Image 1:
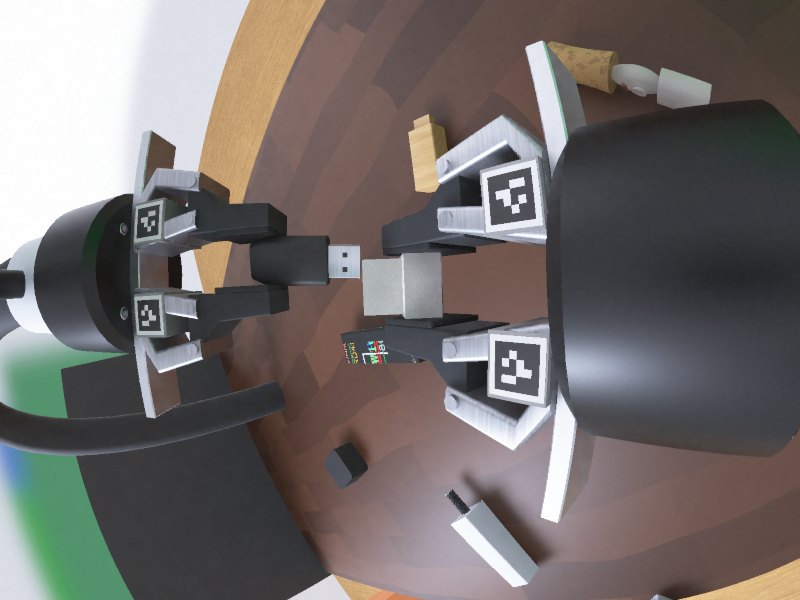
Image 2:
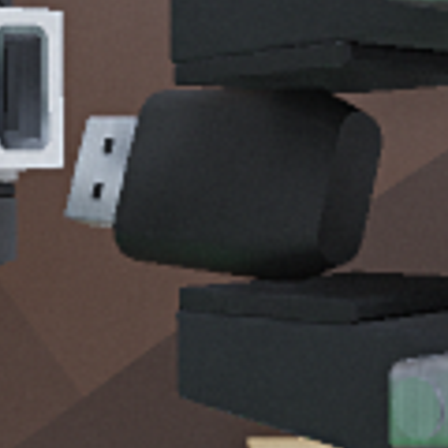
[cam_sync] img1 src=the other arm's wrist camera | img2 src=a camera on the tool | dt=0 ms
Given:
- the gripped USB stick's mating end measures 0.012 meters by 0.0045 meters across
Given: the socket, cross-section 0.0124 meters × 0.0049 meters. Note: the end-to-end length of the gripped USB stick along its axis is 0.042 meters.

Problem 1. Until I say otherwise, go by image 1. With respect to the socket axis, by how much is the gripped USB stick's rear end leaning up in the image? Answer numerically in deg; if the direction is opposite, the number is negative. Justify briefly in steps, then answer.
Tip at [361, 261]
30 mm back along its center line: [282, 260]
If it were straight, that would be at [282, 265]
The difference has a component of 4.4 px up in the image
At about 2.65 px/mm, that's 4.4 / 2.65 = 1.7 mm
Its rear end leans asin(1.7 / 30) = 3° that way, so its tip points down in the image
=> 3
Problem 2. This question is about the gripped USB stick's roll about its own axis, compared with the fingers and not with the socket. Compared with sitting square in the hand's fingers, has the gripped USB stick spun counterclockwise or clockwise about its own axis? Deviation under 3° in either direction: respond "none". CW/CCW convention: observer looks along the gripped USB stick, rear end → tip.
clockwise
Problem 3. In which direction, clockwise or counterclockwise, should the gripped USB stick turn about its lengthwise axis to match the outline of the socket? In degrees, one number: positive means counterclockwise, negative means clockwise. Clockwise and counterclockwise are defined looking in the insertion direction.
16
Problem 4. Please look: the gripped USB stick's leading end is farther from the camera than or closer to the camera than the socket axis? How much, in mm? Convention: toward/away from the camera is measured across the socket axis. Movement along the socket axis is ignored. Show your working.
Image 1: tip at [361, 261], socket at [363, 287]
Image 2: tip at [90, 172], socket at [22, 87]
Let g be the gap along the axis, d the offset away from image 1's camera, and s the offset downward in image 1
s ≈ -9.5 mm
In image 1 it looks 0.6 mm out along the axis: 1.0 g - 0.05 d = 0.6
In image 2 it looks 6.3 mm out along the axis: 0.51 g + 0.84 d + 0.17 s = 6.3
Solving: g = 1.0 mm, d = 8.8 mm
=> farther, 8.8 mm
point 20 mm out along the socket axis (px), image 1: [306, 290]
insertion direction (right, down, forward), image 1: [1.00, -0.04, 0.06]
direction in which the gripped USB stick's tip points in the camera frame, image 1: [1.00, 0.02, 0.06]
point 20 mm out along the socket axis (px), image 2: [123, 71]
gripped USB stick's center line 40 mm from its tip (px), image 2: [333, 186]
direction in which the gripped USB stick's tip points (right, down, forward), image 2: [-0.64, -0.07, 0.76]
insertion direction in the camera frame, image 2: [-0.64, -0.01, 0.77]
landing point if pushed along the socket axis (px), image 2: [85, 172]
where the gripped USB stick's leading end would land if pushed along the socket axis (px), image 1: [363, 261]
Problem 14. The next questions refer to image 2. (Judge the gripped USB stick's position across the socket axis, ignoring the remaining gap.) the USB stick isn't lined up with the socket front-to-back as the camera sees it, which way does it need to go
forward, toward the camera
